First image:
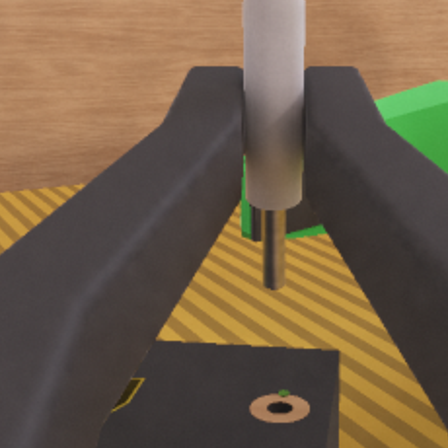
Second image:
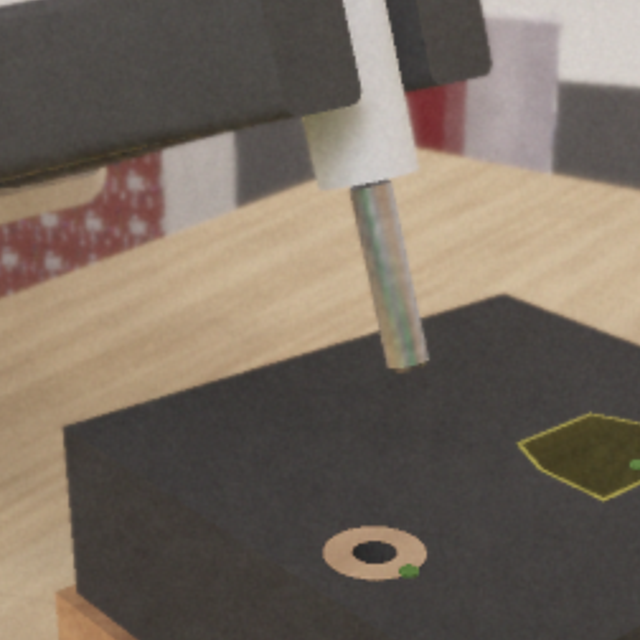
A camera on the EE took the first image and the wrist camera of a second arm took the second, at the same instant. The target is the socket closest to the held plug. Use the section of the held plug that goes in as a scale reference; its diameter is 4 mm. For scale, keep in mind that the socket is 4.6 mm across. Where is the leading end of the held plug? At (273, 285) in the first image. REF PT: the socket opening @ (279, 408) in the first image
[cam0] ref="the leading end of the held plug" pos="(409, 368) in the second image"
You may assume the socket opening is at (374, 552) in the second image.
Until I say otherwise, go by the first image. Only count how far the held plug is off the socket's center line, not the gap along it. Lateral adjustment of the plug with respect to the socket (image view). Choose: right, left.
Right

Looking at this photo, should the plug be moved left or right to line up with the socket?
It should be moved right.

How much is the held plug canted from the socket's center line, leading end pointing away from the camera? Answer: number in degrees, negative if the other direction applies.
18

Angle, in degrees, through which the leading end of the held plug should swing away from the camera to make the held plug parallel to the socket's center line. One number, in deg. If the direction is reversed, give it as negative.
-18

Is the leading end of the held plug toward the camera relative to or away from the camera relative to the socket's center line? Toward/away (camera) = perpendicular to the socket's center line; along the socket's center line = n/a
away

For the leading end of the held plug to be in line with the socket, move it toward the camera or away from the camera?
toward
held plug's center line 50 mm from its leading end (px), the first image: (273, 11)
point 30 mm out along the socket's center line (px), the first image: (280, 238)
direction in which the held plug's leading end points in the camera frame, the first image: [0.00, 0.92, 0.38]
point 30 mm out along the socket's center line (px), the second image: (381, 272)
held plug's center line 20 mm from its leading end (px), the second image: (364, 157)
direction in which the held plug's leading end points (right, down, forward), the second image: [0.19, 0.95, 0.25]
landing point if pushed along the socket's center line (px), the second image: (402, 558)
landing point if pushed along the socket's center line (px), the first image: (273, 400)

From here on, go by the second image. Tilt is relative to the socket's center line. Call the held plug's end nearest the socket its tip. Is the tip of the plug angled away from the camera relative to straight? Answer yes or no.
no

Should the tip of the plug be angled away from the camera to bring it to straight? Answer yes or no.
yes
